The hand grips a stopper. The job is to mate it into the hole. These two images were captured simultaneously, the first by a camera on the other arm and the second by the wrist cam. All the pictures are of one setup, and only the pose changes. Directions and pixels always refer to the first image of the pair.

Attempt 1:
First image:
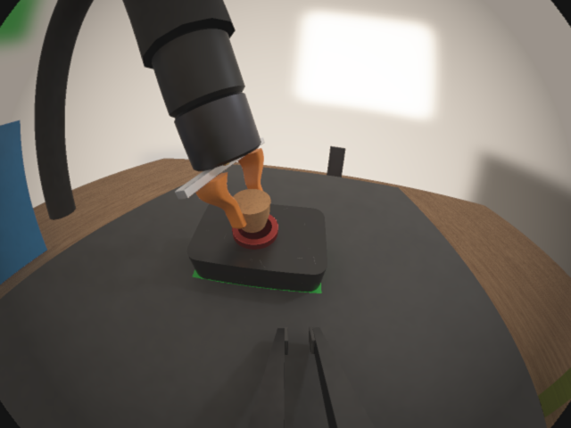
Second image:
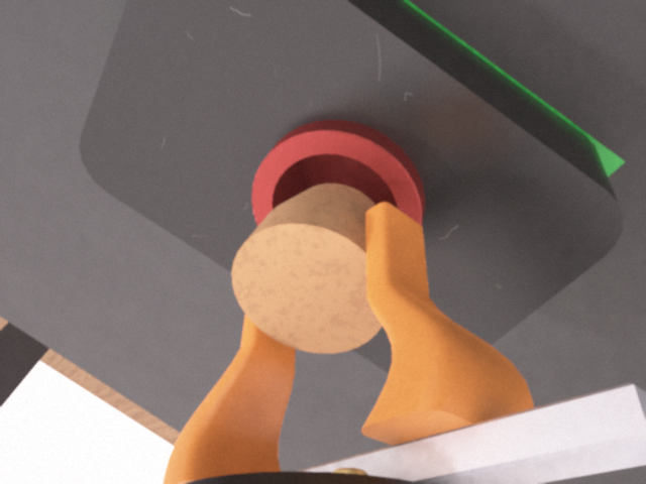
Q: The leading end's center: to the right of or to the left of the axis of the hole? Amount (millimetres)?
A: left, 1.8 mm

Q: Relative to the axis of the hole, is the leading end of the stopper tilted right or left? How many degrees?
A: 0°

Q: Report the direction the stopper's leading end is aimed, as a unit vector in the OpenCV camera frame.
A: [-0.05, 0.73, 0.68]

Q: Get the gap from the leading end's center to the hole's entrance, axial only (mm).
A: 2.9 mm

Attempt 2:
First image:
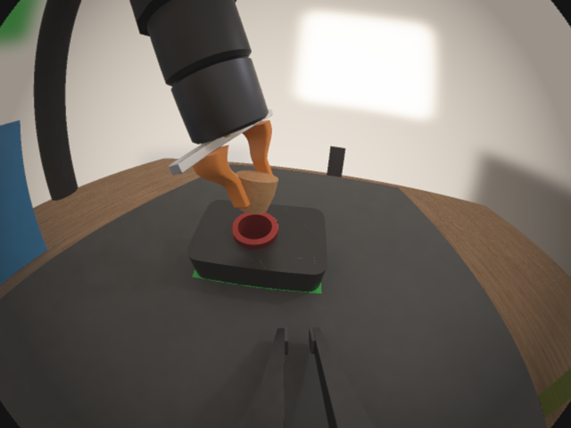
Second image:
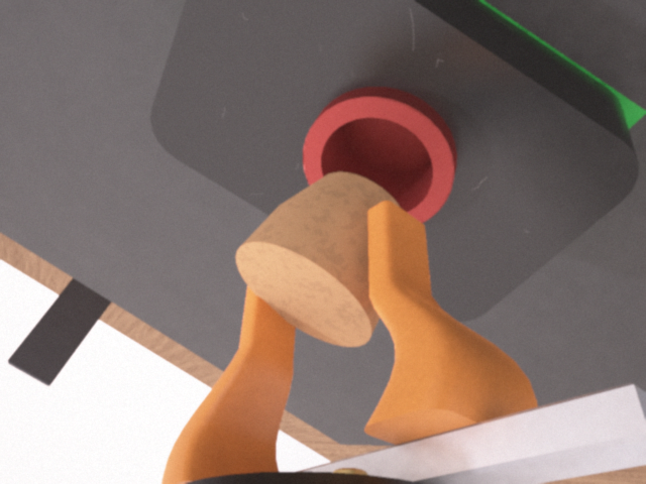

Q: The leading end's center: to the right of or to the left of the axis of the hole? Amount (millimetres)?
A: left, 0.8 mm

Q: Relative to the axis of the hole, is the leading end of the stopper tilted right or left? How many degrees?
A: left, 11°

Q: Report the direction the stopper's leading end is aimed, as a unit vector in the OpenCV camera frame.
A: [-0.19, 0.90, 0.39]

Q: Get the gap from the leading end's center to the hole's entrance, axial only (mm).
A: 27.5 mm
